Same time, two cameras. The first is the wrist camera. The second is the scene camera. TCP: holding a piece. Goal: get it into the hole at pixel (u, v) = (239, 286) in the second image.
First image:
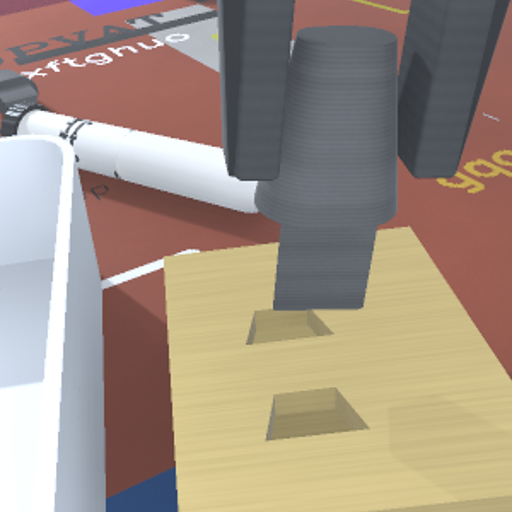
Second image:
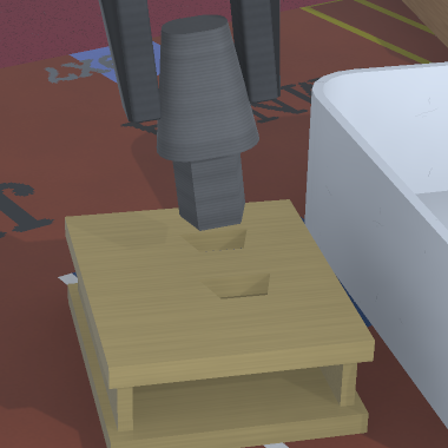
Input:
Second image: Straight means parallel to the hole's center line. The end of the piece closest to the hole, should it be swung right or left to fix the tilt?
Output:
It should be swung left.

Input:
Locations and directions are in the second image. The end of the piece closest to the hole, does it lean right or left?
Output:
It leans right.

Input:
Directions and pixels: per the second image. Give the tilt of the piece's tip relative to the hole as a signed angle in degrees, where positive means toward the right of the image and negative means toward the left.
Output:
+7°

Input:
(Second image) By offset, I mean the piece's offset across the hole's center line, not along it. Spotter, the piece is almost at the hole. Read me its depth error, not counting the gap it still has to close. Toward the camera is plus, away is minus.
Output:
-7 mm

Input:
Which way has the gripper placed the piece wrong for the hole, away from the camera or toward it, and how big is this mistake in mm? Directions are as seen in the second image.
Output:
Away from the camera, 7 mm.

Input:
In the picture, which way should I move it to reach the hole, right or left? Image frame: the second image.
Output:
right
